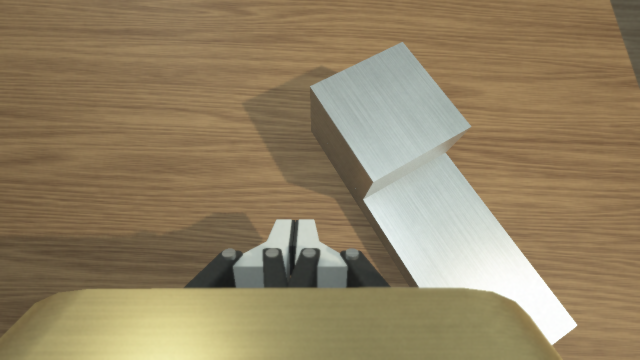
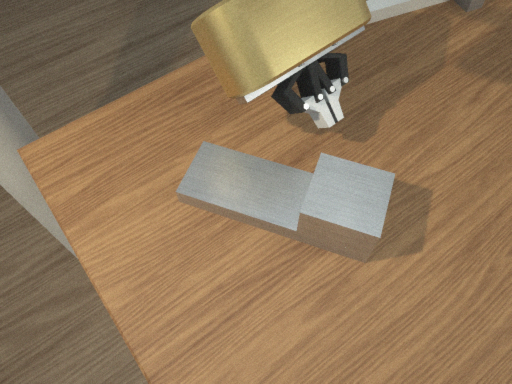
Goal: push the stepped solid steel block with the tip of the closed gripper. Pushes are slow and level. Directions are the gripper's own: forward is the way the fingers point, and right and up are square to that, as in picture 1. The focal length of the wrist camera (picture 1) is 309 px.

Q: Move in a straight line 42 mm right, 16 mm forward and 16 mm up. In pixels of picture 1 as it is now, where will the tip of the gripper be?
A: (387, 185)

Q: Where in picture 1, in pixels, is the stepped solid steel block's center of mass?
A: (408, 178)

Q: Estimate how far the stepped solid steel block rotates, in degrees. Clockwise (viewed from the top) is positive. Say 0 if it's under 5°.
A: 0

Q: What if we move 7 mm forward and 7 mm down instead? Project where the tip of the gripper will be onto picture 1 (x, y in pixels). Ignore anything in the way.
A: (296, 238)

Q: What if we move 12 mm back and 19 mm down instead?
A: (295, 287)

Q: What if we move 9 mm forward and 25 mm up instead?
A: (295, 175)

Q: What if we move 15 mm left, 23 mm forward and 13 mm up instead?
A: (267, 184)

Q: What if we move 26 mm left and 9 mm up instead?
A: (234, 218)
